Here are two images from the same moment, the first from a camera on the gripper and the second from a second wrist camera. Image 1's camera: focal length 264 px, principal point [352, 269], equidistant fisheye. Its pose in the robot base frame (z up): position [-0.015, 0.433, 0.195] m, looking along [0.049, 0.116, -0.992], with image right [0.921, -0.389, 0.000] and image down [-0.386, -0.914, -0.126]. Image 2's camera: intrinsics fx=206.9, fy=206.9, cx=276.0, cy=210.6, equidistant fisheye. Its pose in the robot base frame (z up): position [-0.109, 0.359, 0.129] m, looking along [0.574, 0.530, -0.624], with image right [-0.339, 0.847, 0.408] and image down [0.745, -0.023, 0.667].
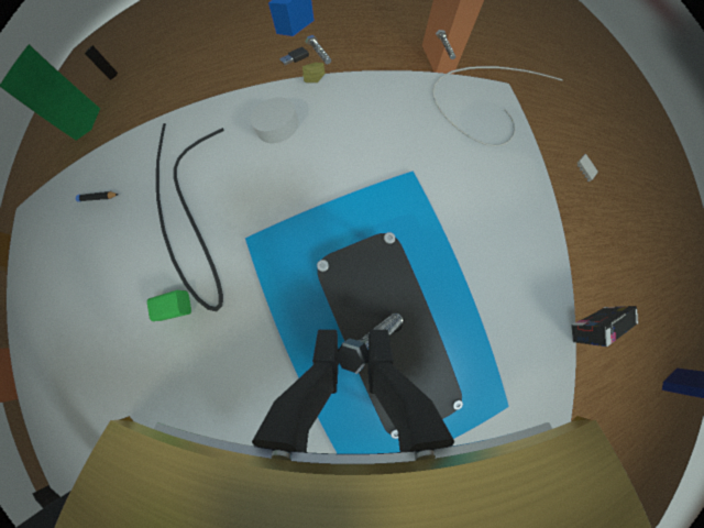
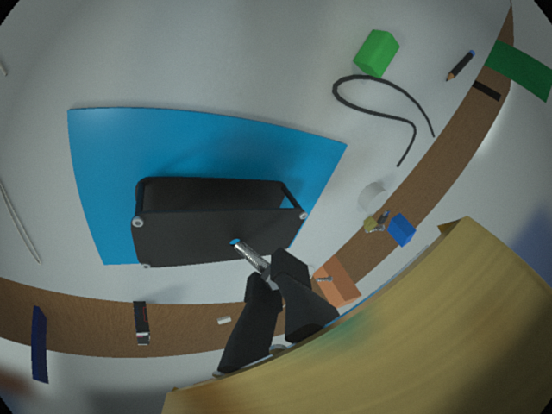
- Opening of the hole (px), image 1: [395, 325]
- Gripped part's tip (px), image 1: [396, 319]
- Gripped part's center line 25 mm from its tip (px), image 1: [379, 334]
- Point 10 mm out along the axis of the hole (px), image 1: [398, 326]
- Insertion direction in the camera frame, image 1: [0.00, 0.13, 0.99]
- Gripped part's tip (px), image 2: [239, 246]
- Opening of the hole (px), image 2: [235, 242]
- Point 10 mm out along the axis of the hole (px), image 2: [239, 253]
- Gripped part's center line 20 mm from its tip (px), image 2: [250, 255]
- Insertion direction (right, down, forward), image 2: [-0.41, -0.67, 0.62]
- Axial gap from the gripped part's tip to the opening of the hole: 2 mm
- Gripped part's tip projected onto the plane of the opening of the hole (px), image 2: [238, 243]
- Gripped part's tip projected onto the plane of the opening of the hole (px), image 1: [395, 319]
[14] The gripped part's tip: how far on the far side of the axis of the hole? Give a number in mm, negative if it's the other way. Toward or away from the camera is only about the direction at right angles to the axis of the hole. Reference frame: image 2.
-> 3
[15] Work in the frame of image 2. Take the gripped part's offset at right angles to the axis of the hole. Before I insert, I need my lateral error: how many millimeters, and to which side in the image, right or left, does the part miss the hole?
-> 2 mm, right
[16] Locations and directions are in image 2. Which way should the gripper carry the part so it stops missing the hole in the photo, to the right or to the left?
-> It should carry it to the left.
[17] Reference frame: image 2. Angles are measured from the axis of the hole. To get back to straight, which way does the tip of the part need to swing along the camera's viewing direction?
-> Toward the camera
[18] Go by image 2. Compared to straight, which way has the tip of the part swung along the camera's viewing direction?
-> Away from the camera
